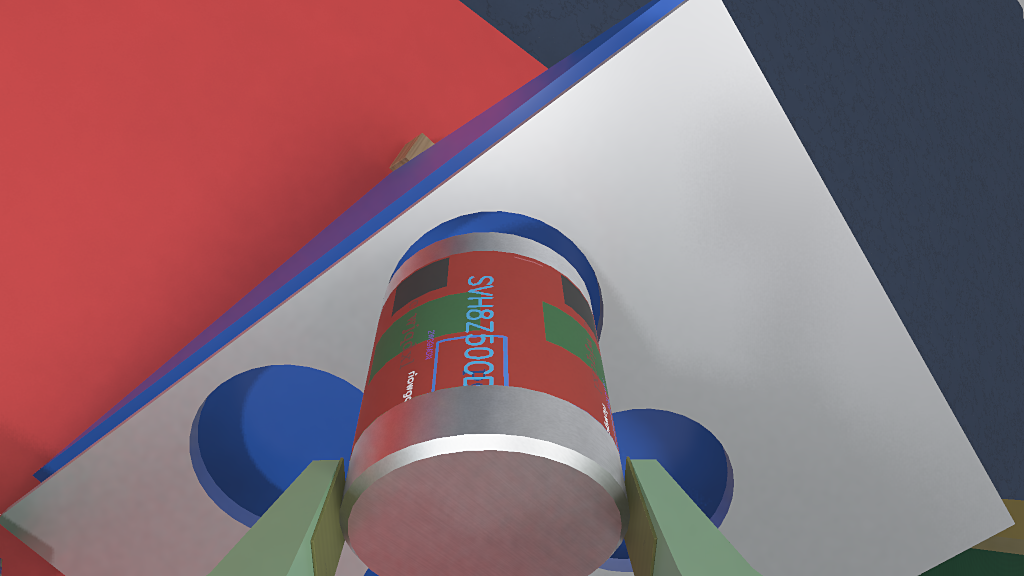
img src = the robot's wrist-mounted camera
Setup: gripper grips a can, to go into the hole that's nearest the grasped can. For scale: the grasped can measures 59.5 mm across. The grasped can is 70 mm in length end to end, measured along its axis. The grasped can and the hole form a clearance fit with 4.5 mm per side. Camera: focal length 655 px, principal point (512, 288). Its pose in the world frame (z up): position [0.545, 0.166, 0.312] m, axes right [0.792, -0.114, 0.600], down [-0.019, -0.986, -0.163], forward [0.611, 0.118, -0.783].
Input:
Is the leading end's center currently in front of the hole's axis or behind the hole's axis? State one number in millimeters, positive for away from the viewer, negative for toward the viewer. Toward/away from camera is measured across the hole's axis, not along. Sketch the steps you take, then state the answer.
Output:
Leading end at (487, 315), hole at (494, 318)
Gap along the axis ≈ 13.9 mm
Pushed straight in, it lands at (487, 297)
Its miss has a component of 20.8 px toward the viewer
Scale that way ≈ 3.0 px/mm
Offset = 20.8 / 3.0 = 6.9 mm
Answer: -6.9
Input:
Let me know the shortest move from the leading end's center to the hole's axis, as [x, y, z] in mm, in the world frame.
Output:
[3.0, -6.4, -1.8]
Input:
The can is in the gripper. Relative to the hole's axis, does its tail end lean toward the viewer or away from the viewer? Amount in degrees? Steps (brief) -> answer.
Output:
If it were straight, the can would be seen about 22° from end-on
It's seen about 40° from end-on
Its tail end leans 40 - 22 = 18° away from the viewer, so its leading end points toward the viewer
Answer: away, 18°
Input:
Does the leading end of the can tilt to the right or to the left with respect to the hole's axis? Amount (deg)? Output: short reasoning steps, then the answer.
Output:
Leading end at (487, 315)
50 mm back along its center line: (486, 457)
If it were straight, that would be at (486, 403)
The difference has a component of 1.3 px to the left
At about 4.51 px/mm, that's 1.3 / 4.51 = 0.3 mm
Its tail end leans asin(0.3 / 50) = 0° that way
Answer: 0°
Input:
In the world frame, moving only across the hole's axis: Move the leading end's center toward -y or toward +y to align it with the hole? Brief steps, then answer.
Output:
Move to the right ≈ 2.0 mm, along [0.81, -0.10, 0.58]
Move away from the viewer ≈ 6.9 mm, along [0.19, -0.89, -0.42]
y: 2.0 × -0.1 + 6.9 × -0.89 = -6.3 mm
Answer: -y
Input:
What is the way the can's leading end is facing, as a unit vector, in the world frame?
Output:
[0.47, 0.70, -0.53]
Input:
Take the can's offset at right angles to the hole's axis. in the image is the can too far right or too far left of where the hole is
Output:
too far left
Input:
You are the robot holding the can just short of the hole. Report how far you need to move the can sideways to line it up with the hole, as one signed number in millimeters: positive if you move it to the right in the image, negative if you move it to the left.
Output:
+2.0 mm
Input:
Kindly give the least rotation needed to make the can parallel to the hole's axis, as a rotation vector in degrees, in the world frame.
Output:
[-15, 2, -10]
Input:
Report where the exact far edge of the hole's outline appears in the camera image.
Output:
(494, 414)
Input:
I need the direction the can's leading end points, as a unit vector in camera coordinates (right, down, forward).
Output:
[-0.02, -0.62, 0.79]
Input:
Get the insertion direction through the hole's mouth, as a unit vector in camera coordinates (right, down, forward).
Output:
[-0.03, -0.34, 0.94]
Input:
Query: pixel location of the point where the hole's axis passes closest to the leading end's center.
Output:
(494, 336)
